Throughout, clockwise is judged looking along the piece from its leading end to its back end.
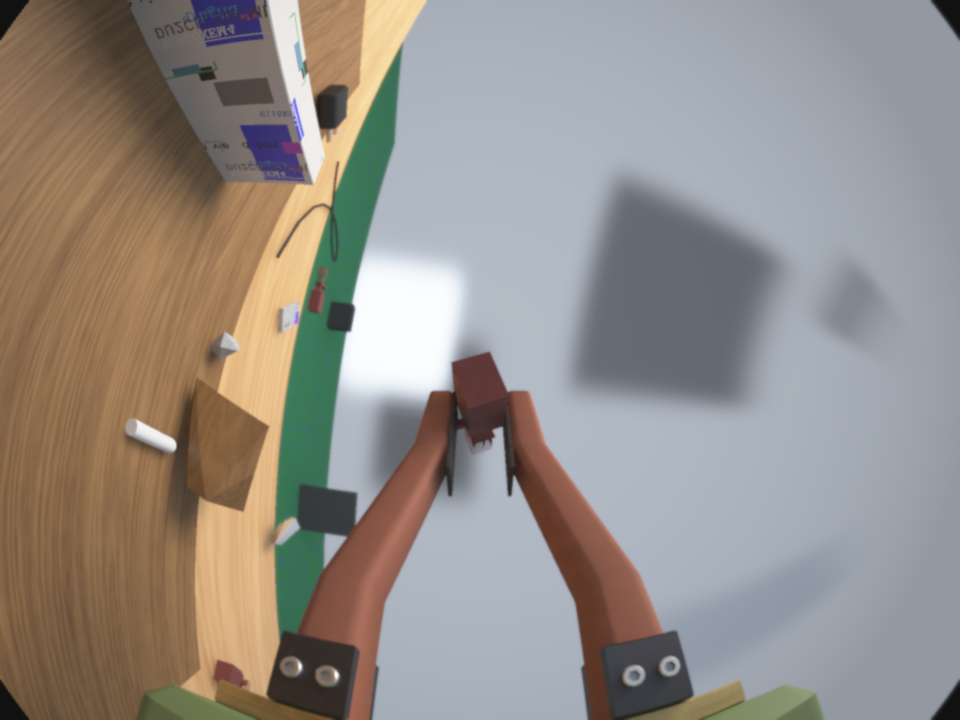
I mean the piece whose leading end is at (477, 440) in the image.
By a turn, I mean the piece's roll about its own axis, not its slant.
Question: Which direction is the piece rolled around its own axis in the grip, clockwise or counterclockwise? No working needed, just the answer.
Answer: Clockwise

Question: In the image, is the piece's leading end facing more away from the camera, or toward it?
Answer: Away
